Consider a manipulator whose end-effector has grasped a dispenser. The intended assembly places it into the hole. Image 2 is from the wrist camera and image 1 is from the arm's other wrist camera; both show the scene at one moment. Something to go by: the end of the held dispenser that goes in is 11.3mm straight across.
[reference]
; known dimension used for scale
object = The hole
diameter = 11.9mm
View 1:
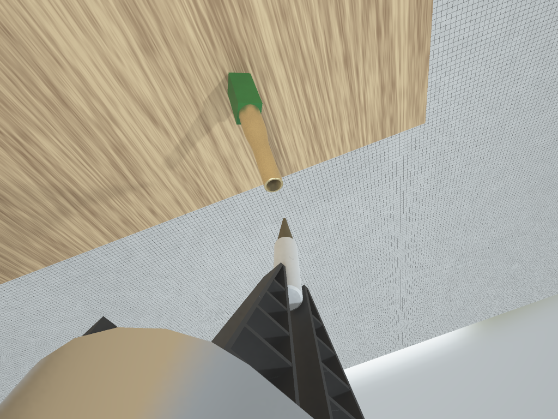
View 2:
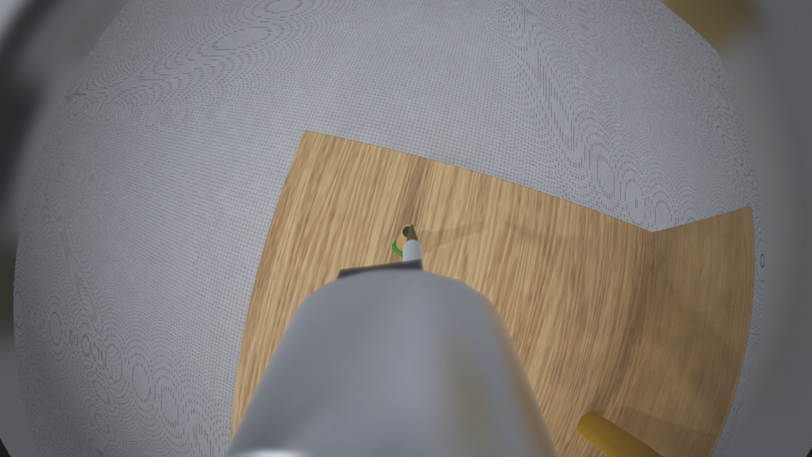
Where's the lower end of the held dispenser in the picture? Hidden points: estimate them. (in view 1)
(284, 219)
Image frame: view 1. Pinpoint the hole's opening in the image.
(273, 185)
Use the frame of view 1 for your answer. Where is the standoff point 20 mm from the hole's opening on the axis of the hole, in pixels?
(280, 203)
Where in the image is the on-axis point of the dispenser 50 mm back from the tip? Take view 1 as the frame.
(285, 250)
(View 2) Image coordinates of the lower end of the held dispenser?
(411, 225)
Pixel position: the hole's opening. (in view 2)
(408, 231)
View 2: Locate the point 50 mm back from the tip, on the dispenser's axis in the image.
(412, 251)
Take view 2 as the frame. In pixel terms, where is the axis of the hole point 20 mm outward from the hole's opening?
(409, 228)
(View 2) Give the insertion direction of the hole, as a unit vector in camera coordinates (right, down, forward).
[-0.06, 0.20, 0.98]
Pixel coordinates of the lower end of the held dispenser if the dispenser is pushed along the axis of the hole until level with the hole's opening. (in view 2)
(409, 231)
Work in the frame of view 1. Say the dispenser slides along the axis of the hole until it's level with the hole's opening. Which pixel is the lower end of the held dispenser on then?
(273, 186)
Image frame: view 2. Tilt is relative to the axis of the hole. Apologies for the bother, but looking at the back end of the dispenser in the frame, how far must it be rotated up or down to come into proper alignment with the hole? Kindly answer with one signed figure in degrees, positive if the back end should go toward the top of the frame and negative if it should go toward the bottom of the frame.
+31°
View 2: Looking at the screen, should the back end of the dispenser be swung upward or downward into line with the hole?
upward
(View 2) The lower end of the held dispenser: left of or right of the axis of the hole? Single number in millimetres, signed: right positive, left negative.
0.8
